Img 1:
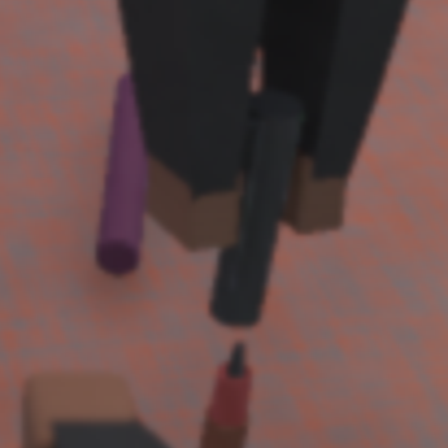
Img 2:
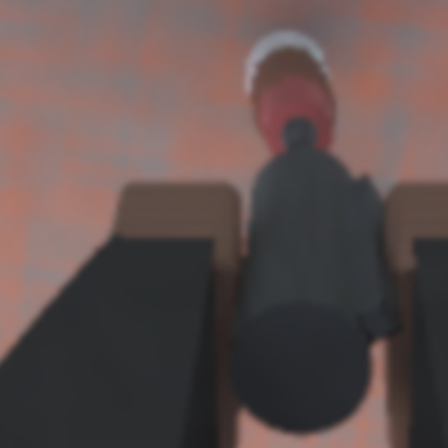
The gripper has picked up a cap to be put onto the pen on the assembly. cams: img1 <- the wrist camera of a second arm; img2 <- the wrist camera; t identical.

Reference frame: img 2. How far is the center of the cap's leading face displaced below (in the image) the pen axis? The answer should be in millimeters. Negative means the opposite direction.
+3.6

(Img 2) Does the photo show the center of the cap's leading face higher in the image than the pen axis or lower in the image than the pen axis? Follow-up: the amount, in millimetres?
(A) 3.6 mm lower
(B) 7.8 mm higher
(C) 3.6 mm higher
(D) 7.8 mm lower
A

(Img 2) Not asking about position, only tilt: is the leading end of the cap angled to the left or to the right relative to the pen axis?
Right

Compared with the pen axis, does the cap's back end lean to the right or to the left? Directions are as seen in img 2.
Left
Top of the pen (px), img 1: (240, 344)
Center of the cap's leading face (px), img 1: (234, 313)
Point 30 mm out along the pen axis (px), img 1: (262, 211)
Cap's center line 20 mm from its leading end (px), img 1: (252, 223)
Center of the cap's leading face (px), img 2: (304, 197)
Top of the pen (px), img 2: (302, 149)
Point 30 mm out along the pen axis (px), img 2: (319, 232)
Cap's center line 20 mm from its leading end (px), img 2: (303, 262)
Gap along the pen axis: 4.6 mm
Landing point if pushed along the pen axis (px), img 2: (302, 185)
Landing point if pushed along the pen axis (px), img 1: (231, 332)

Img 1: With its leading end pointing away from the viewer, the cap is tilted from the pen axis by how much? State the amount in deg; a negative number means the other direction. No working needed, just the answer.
-3
